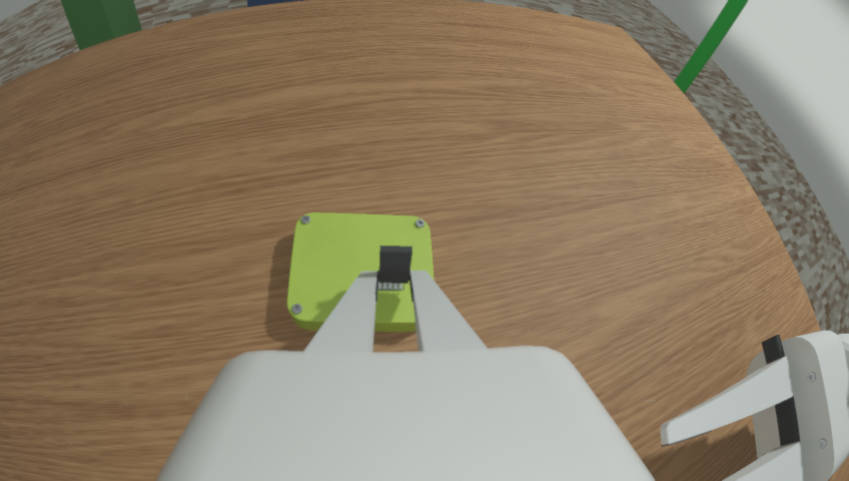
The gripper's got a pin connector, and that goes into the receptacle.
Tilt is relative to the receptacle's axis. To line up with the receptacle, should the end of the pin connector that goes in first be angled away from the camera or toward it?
away
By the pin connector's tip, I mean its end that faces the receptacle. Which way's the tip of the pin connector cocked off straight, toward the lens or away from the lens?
Toward
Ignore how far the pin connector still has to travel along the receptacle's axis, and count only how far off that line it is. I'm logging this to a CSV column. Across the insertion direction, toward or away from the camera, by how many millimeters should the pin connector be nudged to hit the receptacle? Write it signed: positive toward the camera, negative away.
-1.9
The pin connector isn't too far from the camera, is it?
No, it isn't.
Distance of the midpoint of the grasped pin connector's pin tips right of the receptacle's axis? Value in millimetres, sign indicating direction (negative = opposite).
2.8
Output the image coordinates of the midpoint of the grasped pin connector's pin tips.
(392, 289)
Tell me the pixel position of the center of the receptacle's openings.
(387, 285)
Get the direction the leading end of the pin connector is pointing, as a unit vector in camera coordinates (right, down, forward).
[-0.11, 0.66, 0.74]
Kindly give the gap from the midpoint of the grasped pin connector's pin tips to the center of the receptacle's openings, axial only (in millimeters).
0.5 mm
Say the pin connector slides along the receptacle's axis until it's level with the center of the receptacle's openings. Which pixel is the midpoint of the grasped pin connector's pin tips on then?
(392, 290)
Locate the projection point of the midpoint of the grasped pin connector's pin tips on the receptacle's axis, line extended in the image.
(387, 284)
